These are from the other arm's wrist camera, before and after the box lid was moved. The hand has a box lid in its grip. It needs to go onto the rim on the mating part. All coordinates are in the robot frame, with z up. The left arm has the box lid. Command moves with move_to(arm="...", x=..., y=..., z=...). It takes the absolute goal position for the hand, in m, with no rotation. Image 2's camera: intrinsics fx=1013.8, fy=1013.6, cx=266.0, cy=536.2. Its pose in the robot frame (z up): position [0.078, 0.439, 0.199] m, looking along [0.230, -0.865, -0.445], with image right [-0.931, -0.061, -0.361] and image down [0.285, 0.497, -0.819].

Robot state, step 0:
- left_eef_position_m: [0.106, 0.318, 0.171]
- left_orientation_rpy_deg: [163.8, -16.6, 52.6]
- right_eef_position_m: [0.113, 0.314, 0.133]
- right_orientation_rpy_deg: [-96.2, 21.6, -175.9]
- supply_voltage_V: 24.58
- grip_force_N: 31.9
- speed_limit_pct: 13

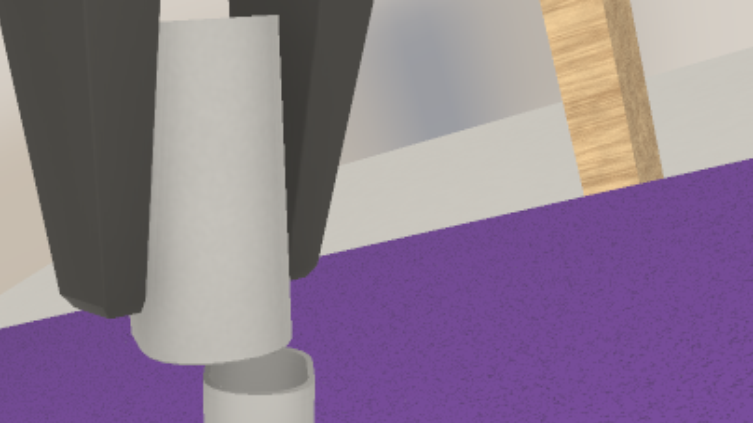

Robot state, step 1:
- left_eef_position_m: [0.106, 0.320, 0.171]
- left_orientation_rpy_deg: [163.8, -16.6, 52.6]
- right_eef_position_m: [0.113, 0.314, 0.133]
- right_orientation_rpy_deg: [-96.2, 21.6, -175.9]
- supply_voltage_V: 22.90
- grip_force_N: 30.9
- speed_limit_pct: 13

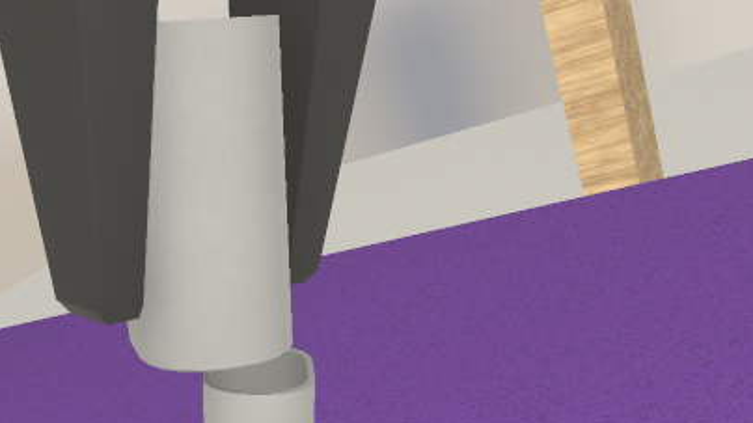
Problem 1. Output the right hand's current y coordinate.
0.314 m
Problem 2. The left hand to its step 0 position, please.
move_to(arm="left", x=0.106, y=0.318, z=0.171)
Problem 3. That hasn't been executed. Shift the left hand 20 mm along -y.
move_to(arm="left", x=0.106, y=0.300, z=0.171)
